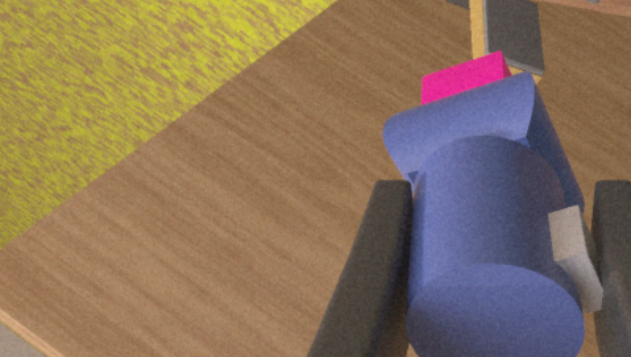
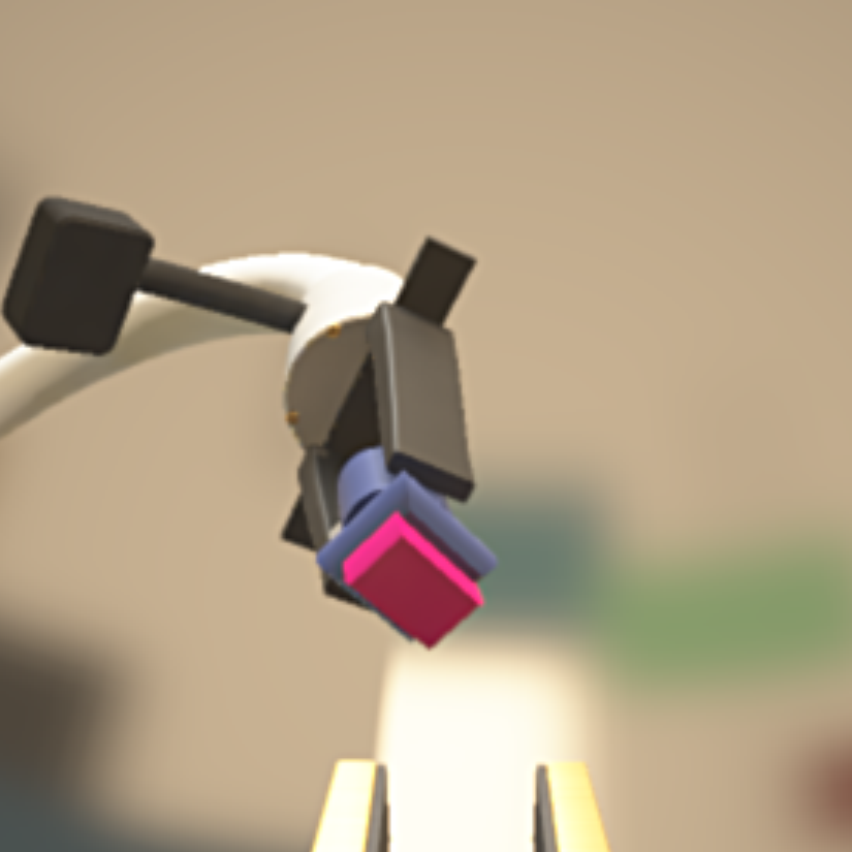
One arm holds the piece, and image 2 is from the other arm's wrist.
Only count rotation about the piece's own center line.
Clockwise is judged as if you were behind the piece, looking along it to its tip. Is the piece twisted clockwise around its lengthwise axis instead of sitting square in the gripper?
No
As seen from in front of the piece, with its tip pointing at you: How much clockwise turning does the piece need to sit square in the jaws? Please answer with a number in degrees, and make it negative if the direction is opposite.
-20
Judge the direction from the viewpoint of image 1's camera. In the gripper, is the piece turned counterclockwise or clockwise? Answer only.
Counterclockwise
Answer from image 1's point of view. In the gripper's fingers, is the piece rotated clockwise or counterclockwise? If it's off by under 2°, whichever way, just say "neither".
Counterclockwise
